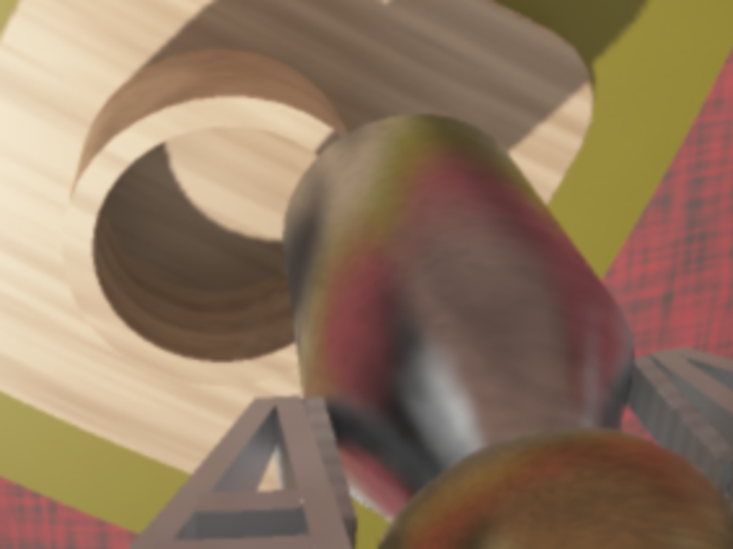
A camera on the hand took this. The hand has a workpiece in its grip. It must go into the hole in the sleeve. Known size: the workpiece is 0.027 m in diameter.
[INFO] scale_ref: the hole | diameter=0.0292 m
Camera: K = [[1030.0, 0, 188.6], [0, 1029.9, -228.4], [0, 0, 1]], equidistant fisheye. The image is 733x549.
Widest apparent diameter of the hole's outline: 267 px
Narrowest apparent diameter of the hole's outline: 234 px
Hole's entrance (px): (226, 250)
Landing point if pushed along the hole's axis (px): (402, 219)
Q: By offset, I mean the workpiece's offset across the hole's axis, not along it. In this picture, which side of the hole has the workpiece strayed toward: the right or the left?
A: It has strayed toward the right.
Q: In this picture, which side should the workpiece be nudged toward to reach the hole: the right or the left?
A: It should be nudged toward the left.
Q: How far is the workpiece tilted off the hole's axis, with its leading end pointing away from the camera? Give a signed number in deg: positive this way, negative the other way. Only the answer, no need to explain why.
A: -2
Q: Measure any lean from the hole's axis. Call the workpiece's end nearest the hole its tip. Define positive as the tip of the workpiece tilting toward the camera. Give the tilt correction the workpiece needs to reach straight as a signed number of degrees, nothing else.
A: -2
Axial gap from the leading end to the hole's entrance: 2.4 mm
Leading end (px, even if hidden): (407, 227)
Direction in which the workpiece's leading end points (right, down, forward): [0.03, -0.02, 1.00]
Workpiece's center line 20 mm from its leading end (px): (443, 320)
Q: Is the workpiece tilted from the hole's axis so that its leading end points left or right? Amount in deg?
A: 4° right
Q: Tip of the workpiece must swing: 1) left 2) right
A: 1
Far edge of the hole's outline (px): (267, 355)
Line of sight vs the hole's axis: 24°
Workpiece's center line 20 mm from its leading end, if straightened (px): (455, 308)
